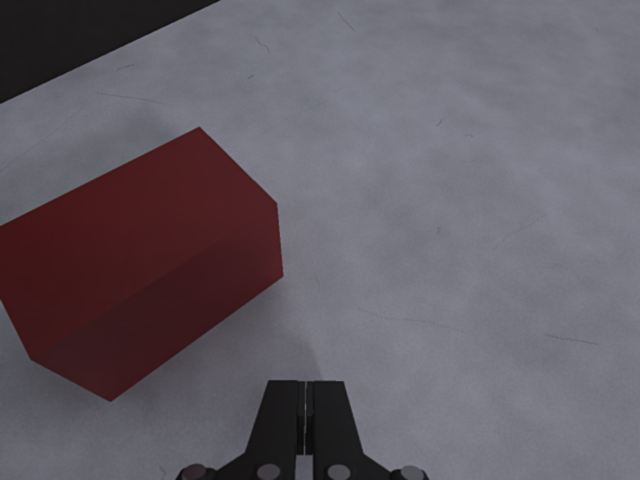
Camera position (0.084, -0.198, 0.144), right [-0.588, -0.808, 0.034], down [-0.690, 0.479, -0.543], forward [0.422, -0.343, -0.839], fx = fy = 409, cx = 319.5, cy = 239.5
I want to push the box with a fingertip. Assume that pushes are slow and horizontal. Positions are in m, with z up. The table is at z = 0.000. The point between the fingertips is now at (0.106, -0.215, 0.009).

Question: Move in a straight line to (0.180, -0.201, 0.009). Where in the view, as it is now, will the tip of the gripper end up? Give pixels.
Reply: (163, 254)

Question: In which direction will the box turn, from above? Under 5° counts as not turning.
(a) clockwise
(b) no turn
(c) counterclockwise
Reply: c

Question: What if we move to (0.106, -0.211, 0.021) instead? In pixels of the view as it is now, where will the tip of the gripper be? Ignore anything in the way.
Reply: (294, 398)

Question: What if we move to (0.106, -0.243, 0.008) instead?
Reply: (374, 348)

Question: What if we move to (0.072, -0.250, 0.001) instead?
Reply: (454, 426)
